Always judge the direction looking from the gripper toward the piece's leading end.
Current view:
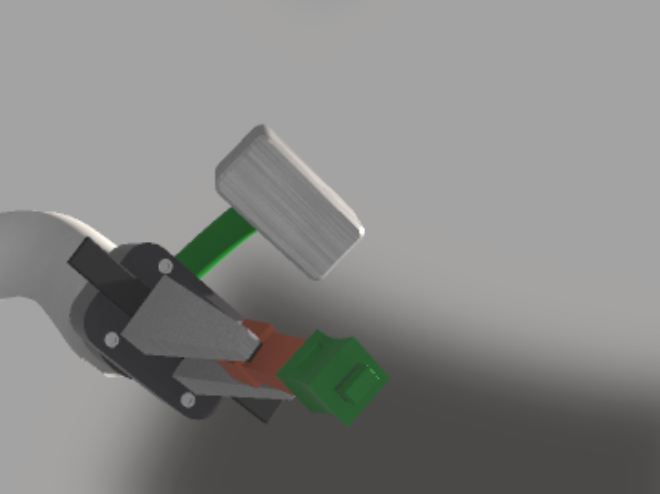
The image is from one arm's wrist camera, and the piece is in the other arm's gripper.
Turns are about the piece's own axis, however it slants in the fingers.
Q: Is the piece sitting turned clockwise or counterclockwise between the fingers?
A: Counterclockwise

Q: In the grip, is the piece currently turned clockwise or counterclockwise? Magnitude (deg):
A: Counterclockwise, 8°
